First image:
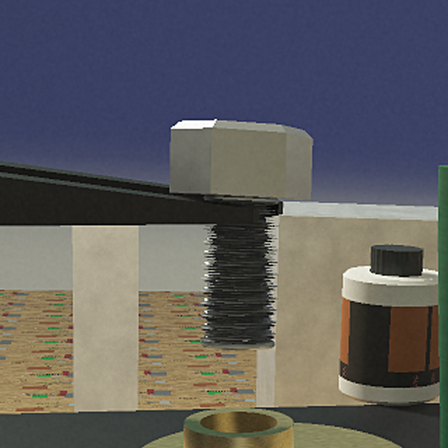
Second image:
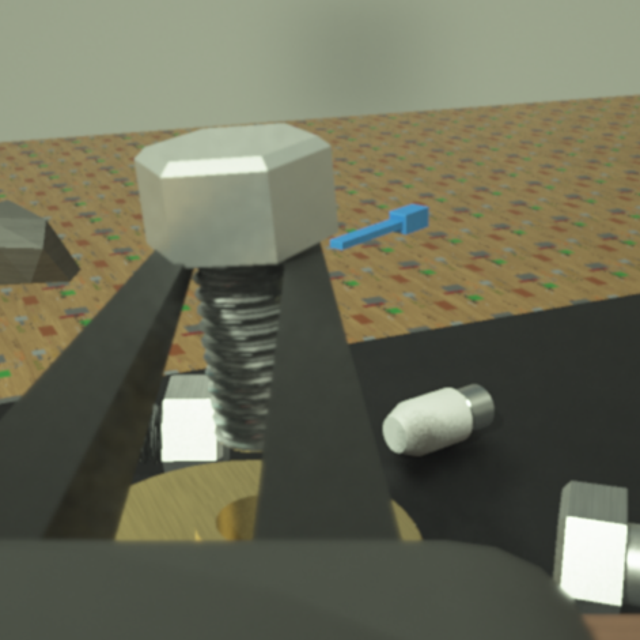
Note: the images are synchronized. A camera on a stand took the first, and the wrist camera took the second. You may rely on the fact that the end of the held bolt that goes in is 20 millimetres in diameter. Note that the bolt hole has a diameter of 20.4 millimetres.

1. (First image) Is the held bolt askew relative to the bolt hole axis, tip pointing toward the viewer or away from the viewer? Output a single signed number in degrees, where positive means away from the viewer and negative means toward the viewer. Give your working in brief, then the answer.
If it were straight, the held bolt would be seen about 78° from end-on
It's seen about 83° from end-on
Its upper end leans 83 - 78 = 5° away from the viewer, so its tip points toward the viewer
So: -5
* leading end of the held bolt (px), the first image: (238, 346)
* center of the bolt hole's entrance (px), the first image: (239, 421)
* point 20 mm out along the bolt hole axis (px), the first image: (240, 348)
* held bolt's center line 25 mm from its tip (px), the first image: (240, 251)
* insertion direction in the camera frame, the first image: [-0.06, 0.98, 0.19]
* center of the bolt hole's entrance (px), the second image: (266, 520)
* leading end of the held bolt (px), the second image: (264, 428)
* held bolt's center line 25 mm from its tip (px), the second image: (250, 309)
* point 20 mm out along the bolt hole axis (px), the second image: (264, 429)
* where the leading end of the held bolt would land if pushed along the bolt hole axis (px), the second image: (265, 522)
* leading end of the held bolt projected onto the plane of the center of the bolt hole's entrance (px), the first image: (236, 421)
